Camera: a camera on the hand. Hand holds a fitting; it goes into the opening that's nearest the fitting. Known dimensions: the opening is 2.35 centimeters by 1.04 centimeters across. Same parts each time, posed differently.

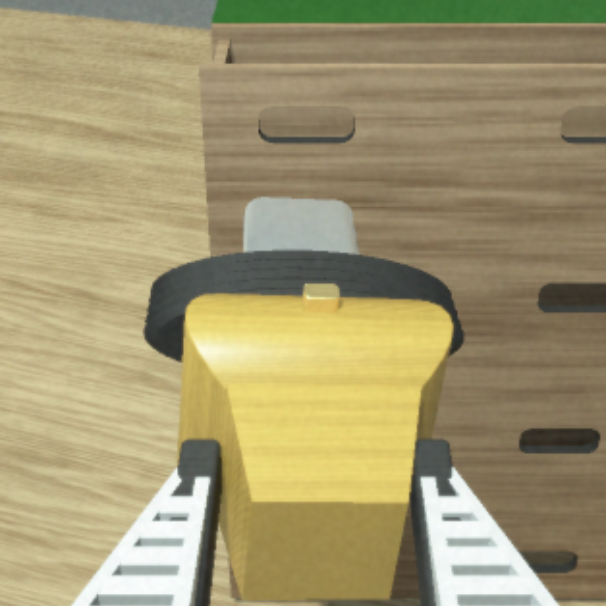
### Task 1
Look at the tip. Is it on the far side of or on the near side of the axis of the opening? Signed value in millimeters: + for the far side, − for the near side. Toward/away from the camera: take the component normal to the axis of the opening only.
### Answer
4.8
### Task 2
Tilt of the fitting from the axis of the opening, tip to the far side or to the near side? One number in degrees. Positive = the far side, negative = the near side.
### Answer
2
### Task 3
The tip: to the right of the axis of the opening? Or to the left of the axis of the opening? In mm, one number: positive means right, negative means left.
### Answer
-1.4

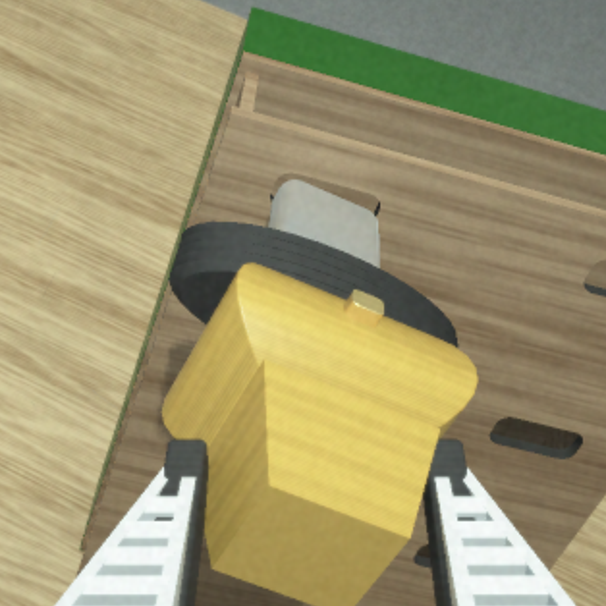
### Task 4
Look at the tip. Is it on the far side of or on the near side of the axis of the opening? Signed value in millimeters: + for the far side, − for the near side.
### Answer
-0.2
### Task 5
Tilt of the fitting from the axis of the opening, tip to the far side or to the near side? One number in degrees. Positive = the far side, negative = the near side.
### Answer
2
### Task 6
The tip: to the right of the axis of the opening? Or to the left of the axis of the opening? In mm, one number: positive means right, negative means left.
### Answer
0.0

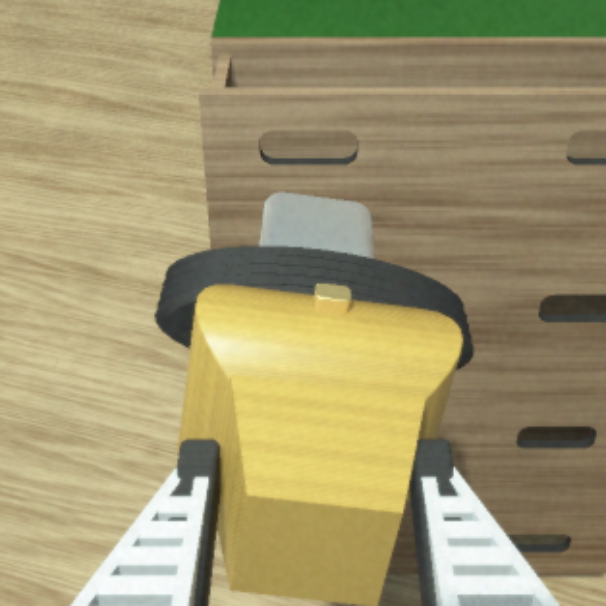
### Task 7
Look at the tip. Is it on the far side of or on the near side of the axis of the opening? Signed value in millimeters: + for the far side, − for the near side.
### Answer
-0.9
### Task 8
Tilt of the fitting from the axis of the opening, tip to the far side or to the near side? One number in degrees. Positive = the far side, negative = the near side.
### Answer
5
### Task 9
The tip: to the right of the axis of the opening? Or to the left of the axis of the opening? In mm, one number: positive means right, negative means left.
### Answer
1.8
